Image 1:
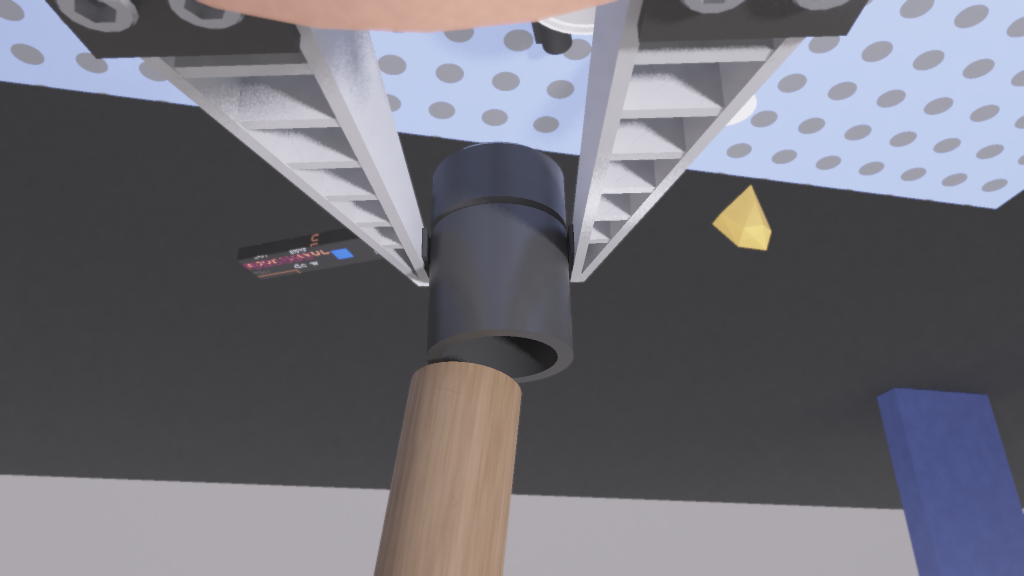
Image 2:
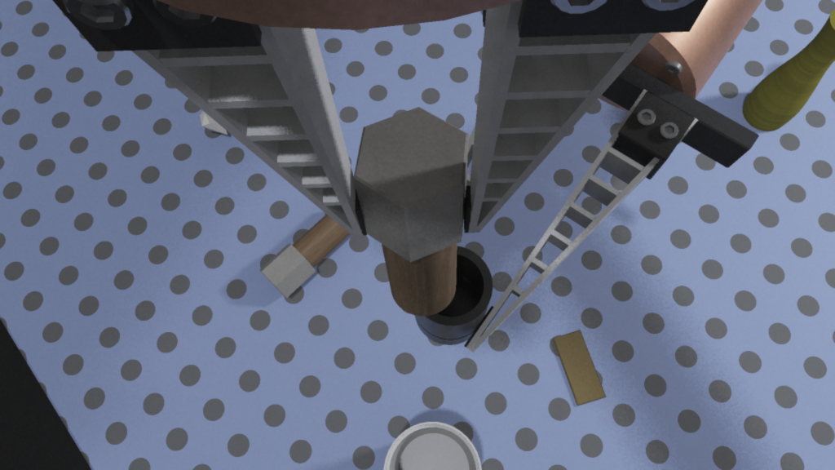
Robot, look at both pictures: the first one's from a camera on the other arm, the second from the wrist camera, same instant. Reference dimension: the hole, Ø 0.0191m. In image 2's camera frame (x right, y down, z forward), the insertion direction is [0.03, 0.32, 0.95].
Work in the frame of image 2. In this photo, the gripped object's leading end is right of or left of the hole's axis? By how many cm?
0.81 cm left

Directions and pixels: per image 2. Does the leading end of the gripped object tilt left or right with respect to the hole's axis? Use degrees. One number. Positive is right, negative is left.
1

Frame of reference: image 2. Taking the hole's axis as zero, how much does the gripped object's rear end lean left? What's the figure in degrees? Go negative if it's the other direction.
1

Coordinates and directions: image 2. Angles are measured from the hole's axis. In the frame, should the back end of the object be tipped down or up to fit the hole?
down

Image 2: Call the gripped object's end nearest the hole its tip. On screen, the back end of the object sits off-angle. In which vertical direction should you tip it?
Down

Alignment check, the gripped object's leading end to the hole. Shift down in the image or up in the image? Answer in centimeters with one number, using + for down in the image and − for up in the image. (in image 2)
-0.09

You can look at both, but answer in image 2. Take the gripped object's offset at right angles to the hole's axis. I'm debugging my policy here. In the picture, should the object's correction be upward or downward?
Upward
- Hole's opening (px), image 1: (500, 358)
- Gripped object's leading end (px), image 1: (466, 388)
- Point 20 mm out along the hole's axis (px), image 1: (501, 480)
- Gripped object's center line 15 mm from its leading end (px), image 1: (453, 473)
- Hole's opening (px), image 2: (451, 284)
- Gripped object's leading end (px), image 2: (423, 285)
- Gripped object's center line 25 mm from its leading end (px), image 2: (419, 245)
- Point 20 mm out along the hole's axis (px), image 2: (452, 265)
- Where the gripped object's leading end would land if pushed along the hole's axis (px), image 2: (423, 288)
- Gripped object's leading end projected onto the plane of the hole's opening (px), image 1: (466, 371)
